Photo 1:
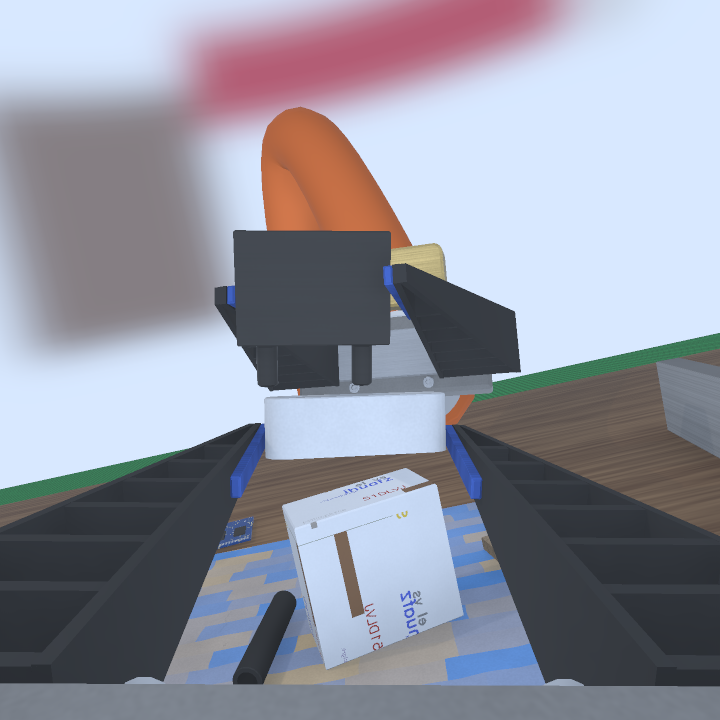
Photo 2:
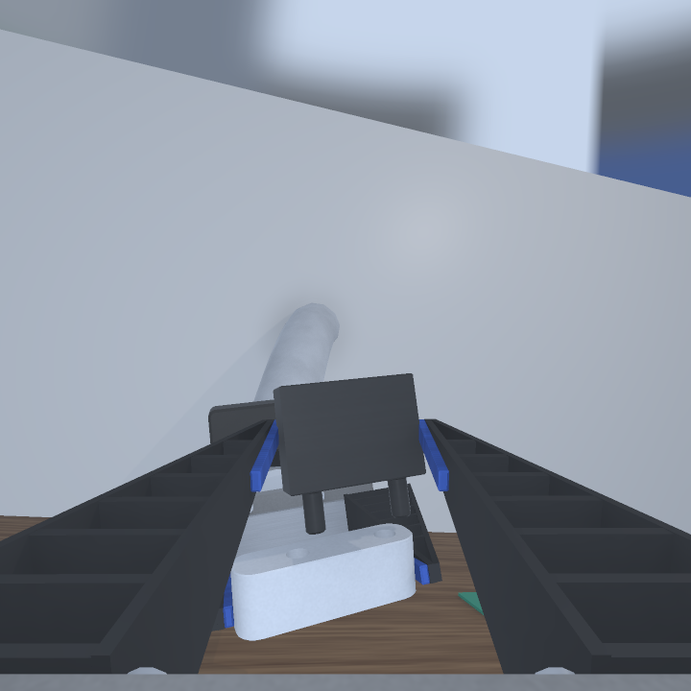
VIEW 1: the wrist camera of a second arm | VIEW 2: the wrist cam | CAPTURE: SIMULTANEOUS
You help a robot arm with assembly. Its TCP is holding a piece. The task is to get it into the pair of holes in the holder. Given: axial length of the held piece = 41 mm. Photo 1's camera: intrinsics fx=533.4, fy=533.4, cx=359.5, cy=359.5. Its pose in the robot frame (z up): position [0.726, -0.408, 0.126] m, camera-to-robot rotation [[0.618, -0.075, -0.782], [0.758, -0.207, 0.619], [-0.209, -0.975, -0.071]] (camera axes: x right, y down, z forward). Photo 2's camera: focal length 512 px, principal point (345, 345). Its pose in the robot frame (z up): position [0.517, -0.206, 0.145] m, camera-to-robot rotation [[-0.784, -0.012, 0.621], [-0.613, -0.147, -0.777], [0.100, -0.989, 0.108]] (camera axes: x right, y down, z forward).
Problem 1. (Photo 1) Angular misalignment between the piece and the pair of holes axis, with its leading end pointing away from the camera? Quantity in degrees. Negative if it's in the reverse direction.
9
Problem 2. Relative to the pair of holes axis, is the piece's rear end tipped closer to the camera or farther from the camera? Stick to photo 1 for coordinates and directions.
closer
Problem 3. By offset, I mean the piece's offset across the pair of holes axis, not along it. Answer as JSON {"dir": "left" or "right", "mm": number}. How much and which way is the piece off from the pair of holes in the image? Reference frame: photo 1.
{"dir": "left", "mm": 6}
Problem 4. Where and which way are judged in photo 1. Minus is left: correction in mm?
6 mm
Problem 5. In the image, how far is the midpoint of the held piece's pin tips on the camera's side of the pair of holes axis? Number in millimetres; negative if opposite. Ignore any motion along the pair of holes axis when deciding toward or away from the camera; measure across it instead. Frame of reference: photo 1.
3
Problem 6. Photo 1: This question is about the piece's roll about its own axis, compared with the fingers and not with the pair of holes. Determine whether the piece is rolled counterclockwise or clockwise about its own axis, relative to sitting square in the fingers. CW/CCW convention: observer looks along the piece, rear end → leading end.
counterclockwise
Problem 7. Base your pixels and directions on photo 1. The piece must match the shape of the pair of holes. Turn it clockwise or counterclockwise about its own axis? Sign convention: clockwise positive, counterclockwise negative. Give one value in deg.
-5
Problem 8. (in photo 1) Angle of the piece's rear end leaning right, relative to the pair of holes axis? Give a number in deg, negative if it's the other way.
1
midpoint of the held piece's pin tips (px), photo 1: (315, 385)
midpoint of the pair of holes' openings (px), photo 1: (338, 395)
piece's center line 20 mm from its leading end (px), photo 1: (314, 311)
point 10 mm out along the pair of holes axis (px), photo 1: (337, 359)
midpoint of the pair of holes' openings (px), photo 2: (342, 543)
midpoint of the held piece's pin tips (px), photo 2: (360, 524)
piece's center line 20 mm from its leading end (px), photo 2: (351, 452)
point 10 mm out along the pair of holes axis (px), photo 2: (340, 507)
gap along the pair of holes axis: 3 mm
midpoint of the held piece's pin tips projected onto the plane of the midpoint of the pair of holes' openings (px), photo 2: (360, 535)
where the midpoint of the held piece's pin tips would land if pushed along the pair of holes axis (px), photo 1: (315, 396)
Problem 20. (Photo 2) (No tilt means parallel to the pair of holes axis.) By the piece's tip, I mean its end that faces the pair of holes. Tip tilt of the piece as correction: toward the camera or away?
As correction, the tip should be tilted 9° away from the camera.
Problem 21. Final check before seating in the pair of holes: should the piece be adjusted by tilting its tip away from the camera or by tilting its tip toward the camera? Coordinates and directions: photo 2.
It should be adjusted by tilting its tip 9° away from the camera.
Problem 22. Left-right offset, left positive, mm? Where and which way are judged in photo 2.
-5 mm
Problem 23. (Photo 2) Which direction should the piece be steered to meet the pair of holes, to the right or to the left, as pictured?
It should be steered to the left.
